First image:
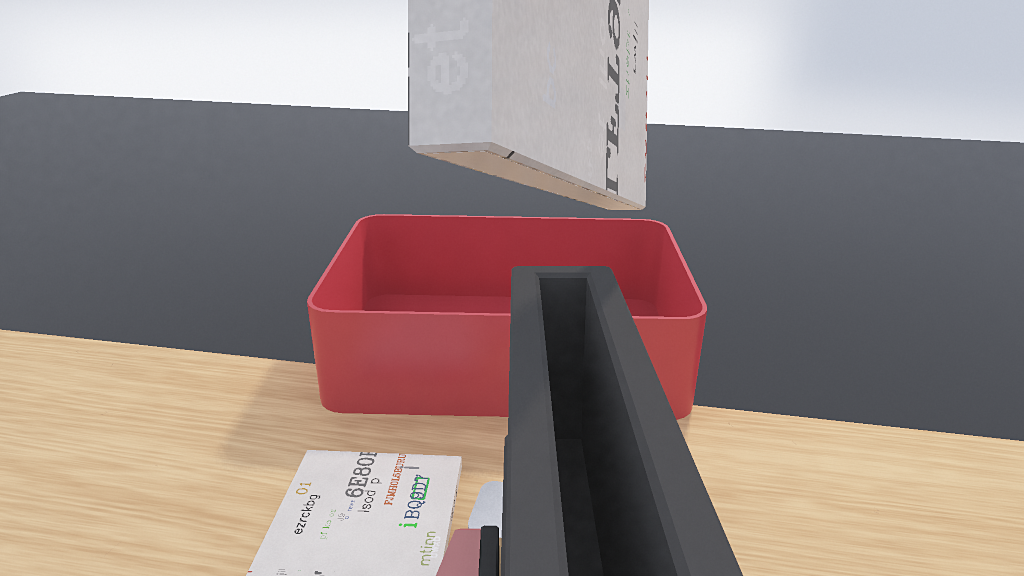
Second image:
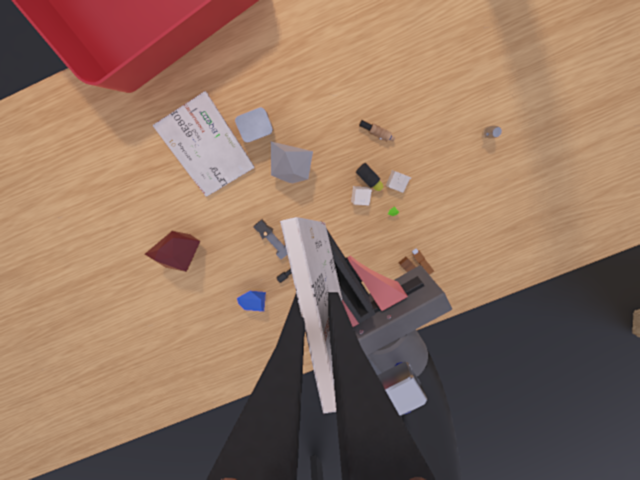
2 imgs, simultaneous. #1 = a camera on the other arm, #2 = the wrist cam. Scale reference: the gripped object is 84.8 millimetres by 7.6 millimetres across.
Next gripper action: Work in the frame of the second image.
Swing the gripped object's rear end 5 deg right and 15 deg away from the camera, pivoting on its leading end. Twist it 19 deg counterclockwise, as seen from its rear end. Shift the gripped object 7.2 mm right and 17.3 mm away from the camera. Then push it straight in.

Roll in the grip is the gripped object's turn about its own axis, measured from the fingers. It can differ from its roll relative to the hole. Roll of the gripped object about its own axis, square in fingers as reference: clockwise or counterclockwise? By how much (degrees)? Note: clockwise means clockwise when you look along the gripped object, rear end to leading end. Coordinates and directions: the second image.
counterclockwise, 14 deg

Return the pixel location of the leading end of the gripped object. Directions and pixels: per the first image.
[573, 192]

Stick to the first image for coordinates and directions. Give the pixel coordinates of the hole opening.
[584, 379]

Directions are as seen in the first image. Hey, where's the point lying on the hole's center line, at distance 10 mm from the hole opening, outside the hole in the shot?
[587, 304]

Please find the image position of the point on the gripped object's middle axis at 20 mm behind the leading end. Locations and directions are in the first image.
[575, 47]

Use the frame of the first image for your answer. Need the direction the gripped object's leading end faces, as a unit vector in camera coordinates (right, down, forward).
[-0.01, 1.00, 0.05]

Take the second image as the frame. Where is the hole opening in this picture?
[341, 280]

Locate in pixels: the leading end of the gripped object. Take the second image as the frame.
[331, 273]

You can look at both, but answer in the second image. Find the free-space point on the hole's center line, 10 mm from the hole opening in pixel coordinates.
[342, 285]

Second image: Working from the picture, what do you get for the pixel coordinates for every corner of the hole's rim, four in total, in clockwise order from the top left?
[312, 245], [320, 240], [368, 313], [360, 317]

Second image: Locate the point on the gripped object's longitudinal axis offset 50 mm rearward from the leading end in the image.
[325, 286]

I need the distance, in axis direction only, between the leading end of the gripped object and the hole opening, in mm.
19.8 mm

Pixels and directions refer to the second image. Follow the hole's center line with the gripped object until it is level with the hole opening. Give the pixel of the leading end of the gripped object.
[330, 264]

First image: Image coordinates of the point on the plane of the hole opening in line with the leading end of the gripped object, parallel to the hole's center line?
[570, 323]

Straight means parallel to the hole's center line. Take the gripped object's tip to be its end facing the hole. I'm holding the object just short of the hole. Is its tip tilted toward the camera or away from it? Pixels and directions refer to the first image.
Toward the camera.

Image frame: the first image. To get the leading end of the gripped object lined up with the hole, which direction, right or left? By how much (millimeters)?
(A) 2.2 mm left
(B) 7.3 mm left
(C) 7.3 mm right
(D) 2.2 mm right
D

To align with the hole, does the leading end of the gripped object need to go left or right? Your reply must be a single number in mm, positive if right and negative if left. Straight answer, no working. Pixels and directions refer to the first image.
2.2
